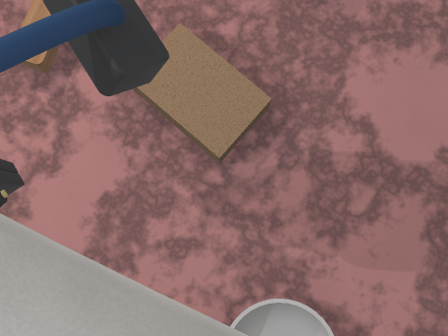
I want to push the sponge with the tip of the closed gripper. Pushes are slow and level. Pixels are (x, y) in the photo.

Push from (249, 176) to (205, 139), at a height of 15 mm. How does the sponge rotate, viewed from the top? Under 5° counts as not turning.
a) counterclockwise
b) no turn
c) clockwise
c
